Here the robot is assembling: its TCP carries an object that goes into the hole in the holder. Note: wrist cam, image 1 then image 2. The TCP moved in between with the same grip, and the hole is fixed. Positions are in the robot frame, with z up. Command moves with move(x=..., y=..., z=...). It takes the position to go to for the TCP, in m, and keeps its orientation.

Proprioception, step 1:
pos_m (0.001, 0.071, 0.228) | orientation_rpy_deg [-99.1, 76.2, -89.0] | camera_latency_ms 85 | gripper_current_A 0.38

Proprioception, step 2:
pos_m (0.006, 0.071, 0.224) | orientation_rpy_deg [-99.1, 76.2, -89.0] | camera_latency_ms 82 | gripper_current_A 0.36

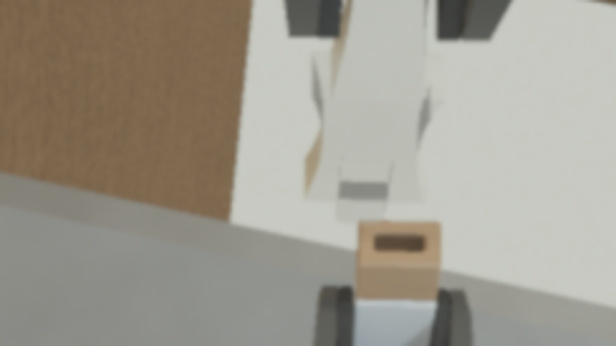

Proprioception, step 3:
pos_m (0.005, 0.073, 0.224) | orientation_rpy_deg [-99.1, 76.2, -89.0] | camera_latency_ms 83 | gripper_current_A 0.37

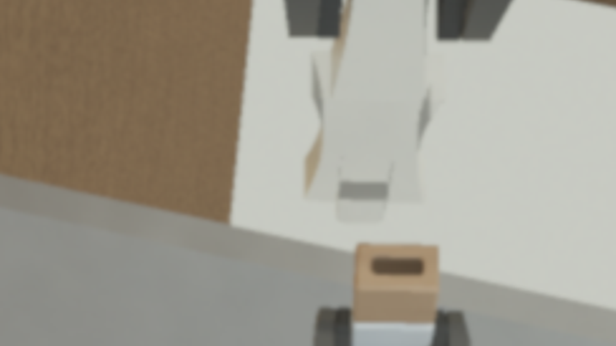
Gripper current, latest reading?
0.37 A
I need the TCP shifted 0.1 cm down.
move(x=0.005, y=0.073, z=0.223)
